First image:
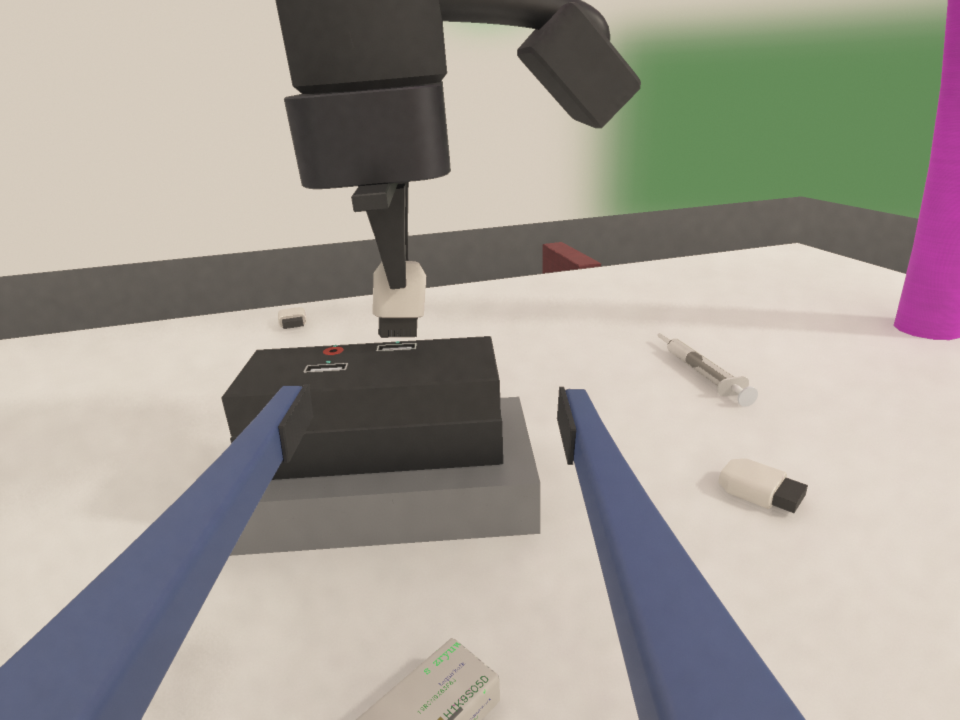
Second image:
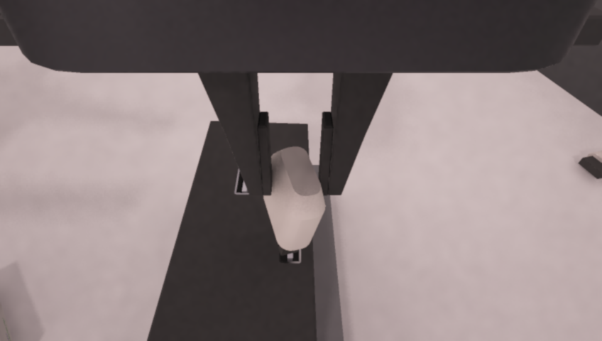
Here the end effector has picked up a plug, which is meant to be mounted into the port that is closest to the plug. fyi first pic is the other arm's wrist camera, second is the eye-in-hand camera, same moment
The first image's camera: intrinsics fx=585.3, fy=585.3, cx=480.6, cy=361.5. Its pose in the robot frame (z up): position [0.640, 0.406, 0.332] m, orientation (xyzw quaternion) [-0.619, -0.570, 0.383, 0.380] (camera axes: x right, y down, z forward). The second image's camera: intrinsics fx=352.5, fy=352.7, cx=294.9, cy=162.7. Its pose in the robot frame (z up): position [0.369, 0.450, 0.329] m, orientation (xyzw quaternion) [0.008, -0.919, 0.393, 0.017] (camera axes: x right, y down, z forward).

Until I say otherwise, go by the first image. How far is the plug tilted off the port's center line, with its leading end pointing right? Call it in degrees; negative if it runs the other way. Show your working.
Leading end at (397, 336)
20 mm back along its center line: (399, 296)
If it were straight, that would be at (393, 297)
The difference has a component of 6.1 px right
At about 2.09 px/mm, that's 6.1 / 2.09 = 2.9 mm
Its top leans asin(2.9 / 20) = 8° that way, so its leading end points left
So: -8
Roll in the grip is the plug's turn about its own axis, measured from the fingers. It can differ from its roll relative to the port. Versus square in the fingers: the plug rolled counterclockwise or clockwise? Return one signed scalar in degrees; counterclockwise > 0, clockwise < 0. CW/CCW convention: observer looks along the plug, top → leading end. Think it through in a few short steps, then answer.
Across its leading end, its midline runs from (379, 336) to (415, 335)
Square in the fingers, that would run from (379, 334) to (415, 337)
So it's rolled about 18° counterclockwise
So: 18
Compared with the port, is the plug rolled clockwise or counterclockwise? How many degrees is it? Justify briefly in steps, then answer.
Across its leading end, its midline runs from (379, 336) to (415, 335)
Matched to the port, that would run from (379, 334) to (415, 337)
So it's rolled about 19° counterclockwise
So: counterclockwise, 19°
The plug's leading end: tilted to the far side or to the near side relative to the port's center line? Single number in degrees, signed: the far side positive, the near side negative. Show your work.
If it were straight, the plug would be seen about 68° from end-on
It's seen about 76° from end-on
Its top leans 76 - 68 = 8° to the far side, so its leading end points to the near side
So: -8
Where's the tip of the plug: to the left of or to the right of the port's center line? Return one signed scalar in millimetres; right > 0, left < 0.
0.9
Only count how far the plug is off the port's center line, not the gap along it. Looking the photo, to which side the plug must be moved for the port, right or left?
Left
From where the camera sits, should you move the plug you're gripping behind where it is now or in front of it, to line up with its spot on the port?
Behind
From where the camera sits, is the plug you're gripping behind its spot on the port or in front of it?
In front
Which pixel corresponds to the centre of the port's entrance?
(396, 347)
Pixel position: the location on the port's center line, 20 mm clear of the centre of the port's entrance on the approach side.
(392, 309)
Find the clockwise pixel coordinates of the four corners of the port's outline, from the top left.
(379, 345), (415, 343), (414, 348), (377, 350)
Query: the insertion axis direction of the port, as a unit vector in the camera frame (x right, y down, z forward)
[0.04, 0.91, 0.42]
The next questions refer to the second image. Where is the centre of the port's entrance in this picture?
(290, 239)
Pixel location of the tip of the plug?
(282, 231)
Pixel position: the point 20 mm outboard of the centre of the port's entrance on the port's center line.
(292, 205)
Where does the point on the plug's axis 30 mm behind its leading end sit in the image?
(296, 183)
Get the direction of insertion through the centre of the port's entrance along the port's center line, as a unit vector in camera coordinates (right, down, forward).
[-0.04, 0.72, 0.69]
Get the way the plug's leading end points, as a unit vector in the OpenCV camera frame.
[-0.17, 0.62, 0.77]
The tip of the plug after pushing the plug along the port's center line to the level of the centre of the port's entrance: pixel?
(281, 242)
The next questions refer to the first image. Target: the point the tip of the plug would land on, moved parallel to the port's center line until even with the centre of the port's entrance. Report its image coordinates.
(398, 349)
